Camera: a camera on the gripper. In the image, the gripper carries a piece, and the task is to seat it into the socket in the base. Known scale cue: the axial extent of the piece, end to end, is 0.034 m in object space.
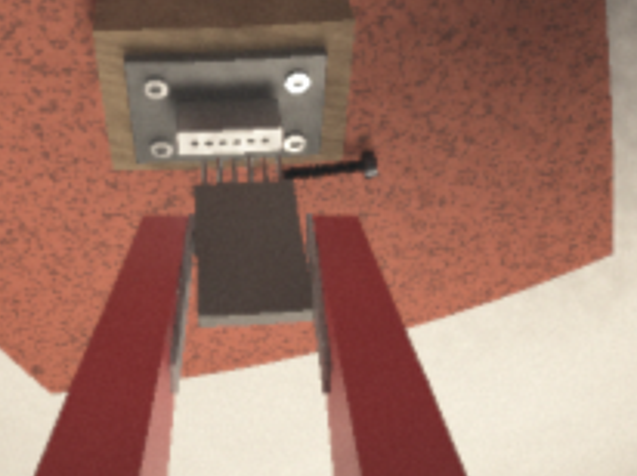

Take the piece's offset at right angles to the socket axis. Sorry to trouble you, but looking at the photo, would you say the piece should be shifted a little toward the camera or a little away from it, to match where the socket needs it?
away
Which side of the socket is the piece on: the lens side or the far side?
the lens side
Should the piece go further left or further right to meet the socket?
left
